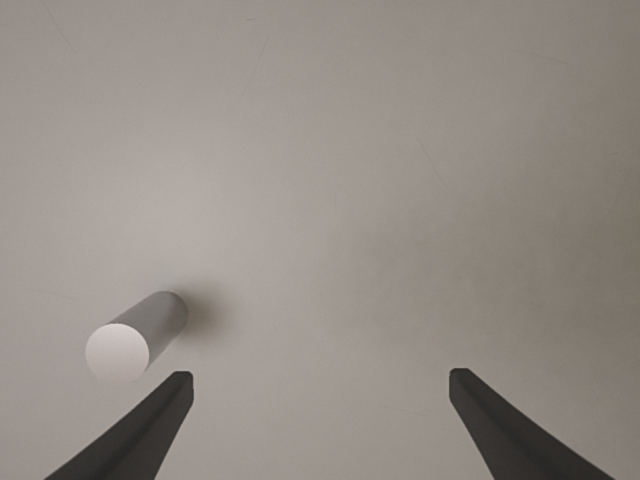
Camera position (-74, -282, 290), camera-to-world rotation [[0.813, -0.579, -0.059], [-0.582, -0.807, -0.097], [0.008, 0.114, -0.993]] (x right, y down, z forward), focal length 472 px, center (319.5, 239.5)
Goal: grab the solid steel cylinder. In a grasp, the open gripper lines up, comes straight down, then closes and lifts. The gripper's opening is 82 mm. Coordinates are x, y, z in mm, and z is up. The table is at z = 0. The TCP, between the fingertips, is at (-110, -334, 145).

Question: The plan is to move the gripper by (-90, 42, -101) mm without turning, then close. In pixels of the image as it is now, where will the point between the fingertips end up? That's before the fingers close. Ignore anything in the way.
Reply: (137, 340)

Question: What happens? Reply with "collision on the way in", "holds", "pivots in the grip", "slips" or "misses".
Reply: holds

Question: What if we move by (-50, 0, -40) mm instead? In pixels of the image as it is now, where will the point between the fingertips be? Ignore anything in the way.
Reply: (222, 412)

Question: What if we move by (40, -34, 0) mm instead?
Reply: (483, 397)

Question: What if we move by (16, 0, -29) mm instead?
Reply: (354, 330)

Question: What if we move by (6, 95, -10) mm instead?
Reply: (163, 131)
